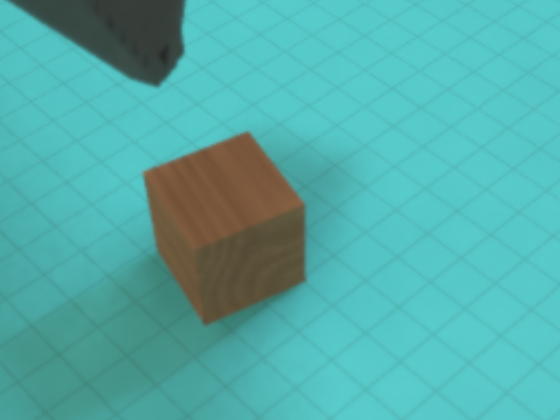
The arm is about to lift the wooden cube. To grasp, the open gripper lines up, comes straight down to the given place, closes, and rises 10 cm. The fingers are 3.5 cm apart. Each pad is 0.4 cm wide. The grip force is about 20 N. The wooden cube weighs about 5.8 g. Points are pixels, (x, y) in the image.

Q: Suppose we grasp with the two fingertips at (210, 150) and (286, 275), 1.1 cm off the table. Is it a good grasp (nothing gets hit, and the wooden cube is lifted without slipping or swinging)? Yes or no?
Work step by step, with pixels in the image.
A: Way in: clear.
The fingers overlap it by 1.0 cm from their tips.
Width at the pads: 2.1 cm
Once gripped, the pads press on it head-on.
Weight: about 5.8 g
Center of mass: (226, 228), 0.5 cm horizontally from the middle of where it's gripped
The pads can hold that.
Answer: Yes
